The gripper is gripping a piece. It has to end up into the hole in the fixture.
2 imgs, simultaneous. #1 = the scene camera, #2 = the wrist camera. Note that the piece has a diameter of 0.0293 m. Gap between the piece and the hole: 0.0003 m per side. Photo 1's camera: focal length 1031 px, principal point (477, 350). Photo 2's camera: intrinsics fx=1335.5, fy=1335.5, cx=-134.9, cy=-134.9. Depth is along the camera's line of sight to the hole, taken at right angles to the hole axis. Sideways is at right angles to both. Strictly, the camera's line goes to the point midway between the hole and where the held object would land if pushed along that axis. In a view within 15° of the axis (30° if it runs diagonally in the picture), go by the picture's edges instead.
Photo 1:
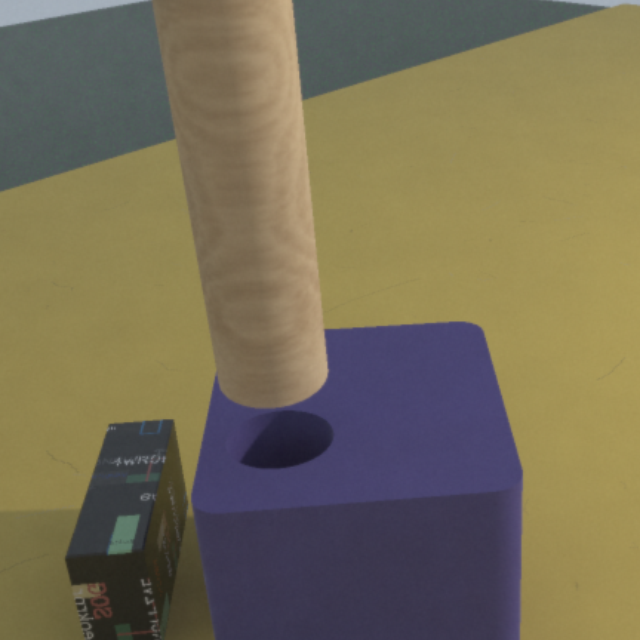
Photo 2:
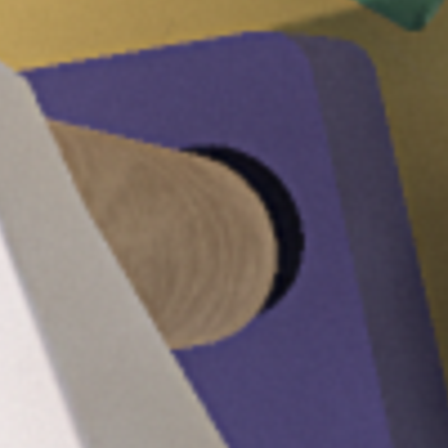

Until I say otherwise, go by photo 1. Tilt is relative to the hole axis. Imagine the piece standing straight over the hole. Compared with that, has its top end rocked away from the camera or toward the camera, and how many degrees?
Toward the camera, 7 degrees.

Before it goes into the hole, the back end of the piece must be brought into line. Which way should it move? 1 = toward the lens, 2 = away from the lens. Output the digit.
2

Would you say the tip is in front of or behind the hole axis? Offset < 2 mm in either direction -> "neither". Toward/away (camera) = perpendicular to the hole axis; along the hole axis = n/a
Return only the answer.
neither
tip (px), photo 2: (181, 247)
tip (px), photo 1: (273, 374)
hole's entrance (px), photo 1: (280, 438)
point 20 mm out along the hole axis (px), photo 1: (273, 376)
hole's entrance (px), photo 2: (214, 232)
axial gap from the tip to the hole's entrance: 20.6 mm
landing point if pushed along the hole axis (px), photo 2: (213, 233)
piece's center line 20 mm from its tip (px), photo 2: (143, 246)

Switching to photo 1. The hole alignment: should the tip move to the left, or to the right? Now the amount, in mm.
0.2 mm left
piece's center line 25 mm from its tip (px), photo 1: (263, 297)
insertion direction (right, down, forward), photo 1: [0.01, 0.88, 0.47]
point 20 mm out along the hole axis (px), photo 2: (183, 246)
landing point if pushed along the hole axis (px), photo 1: (281, 438)

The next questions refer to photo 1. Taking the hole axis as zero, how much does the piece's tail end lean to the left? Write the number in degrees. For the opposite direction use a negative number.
1
